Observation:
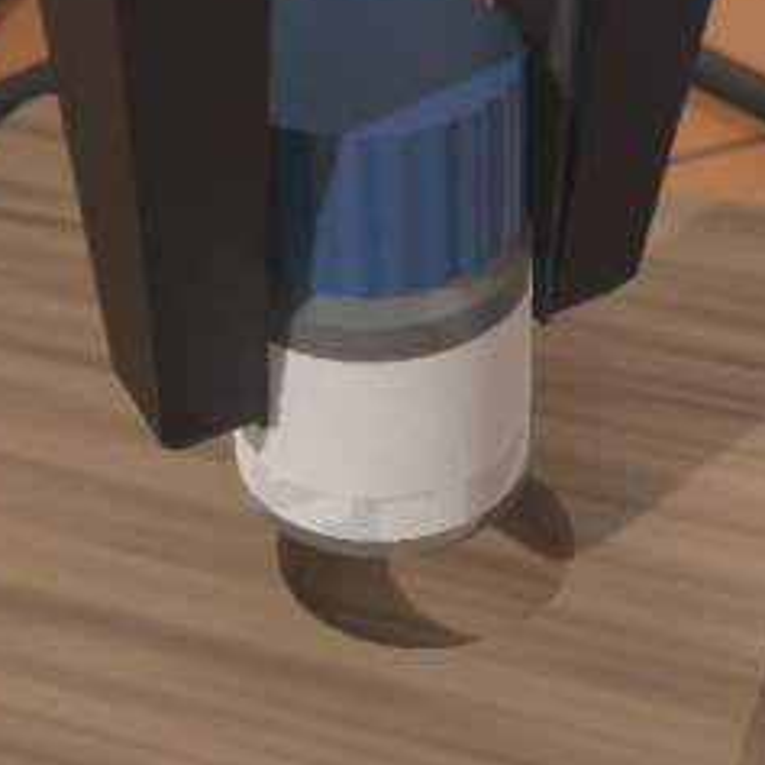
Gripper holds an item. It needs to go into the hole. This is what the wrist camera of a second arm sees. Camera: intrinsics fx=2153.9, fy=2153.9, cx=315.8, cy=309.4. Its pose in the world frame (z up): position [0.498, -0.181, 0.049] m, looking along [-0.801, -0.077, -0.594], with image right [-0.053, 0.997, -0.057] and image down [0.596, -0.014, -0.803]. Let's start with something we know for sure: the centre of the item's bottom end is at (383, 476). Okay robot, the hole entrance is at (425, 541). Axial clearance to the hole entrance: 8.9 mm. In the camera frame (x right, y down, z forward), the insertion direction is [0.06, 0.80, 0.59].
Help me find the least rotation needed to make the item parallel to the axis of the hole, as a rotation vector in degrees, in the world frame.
[1, -1, 0]

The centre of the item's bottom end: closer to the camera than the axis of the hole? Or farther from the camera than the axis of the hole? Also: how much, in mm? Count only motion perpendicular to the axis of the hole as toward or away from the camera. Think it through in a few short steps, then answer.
Bottom at (383, 476), hole at (425, 541)
Gap along the axis ≈ 8.9 mm
Pushed straight in, it lands at (388, 565)
Its miss has a component of 22.3 px closer to the camera
Scale that way ≈ 9.01 px/mm
Offset = 22.3 / 9.01 = 2.5 mm
So: closer, 2.5 mm

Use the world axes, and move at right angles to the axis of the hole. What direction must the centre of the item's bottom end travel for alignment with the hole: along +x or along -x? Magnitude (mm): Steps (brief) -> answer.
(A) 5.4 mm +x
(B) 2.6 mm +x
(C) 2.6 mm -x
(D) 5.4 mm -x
Move right ≈ 2.9 mm, along [-0.05, 1.00, 0.00]
Move farther from the camera ≈ 2.5 mm, along [-1.00, -0.05, 0.00]
x: 2.9 × -0.05 + 2.5 × -1.0 = -2.6 mm
So: C

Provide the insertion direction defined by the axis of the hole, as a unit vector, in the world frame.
[0.00, 0.00, -1.00]

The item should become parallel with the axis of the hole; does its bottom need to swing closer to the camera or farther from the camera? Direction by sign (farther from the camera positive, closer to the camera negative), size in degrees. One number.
-1

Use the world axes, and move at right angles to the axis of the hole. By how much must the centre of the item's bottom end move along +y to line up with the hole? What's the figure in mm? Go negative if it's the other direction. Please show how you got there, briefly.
Move right ≈ 2.9 mm, along [-0.05, 1.00, 0.00]
Move farther from the camera ≈ 2.5 mm, along [-1.00, -0.05, 0.00]
y: 2.9 × 1.0 + 2.5 × -0.05 = 2.8 mm
So: +2.8

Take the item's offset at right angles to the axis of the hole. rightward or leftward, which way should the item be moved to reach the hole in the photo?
rightward

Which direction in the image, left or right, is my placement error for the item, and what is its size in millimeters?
Left, 2.9 mm
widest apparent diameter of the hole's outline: 297 px
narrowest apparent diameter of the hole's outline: 203 px
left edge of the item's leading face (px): (267, 480)
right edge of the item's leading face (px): (500, 472)
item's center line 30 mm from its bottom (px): (369, 131)
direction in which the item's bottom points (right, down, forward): [0.05, 0.79, 0.61]
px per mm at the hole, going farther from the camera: 8.9
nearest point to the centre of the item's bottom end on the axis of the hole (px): (421, 453)
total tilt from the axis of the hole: 1°
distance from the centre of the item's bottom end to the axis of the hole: 3.8 mm
